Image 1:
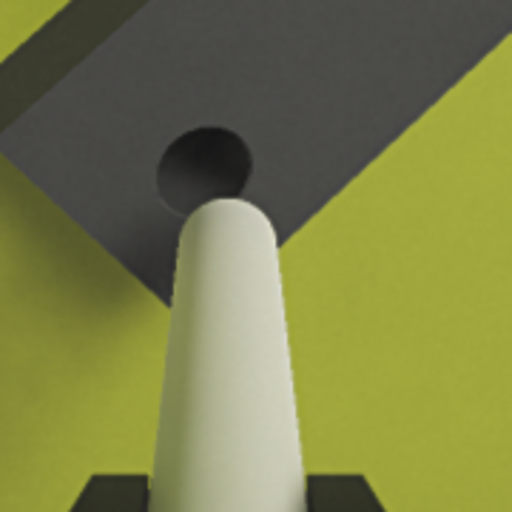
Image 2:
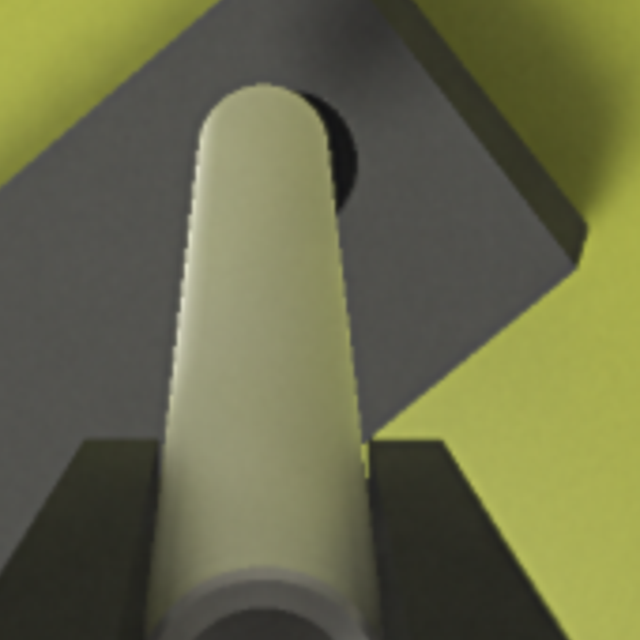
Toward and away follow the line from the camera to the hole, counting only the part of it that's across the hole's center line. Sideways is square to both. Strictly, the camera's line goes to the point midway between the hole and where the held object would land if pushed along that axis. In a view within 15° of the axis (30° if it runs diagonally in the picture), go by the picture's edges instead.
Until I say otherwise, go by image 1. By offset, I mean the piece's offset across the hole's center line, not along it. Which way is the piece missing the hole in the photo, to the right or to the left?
It's missing it to the left.

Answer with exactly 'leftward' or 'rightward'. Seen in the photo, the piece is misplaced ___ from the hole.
leftward

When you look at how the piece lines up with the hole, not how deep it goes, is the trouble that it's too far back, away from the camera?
Yes

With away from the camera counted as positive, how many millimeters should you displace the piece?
-1.9 mm

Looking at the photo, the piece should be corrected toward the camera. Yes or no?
Yes

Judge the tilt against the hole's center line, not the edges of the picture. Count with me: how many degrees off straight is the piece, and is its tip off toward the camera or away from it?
17.9 degrees, away from the camera.

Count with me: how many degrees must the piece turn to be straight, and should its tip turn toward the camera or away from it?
17.9 degrees, toward the camera.

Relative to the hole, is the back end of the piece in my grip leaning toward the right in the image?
No

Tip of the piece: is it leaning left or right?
Right.

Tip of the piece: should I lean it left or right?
Left.
